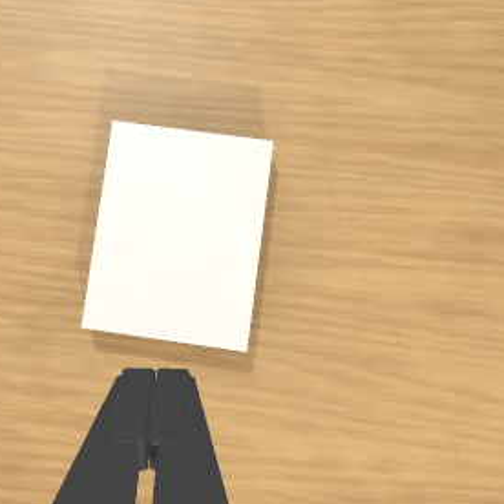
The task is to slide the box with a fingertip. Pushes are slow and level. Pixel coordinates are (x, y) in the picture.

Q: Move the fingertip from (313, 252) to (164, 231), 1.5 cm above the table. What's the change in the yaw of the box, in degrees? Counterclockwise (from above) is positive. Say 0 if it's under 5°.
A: 0
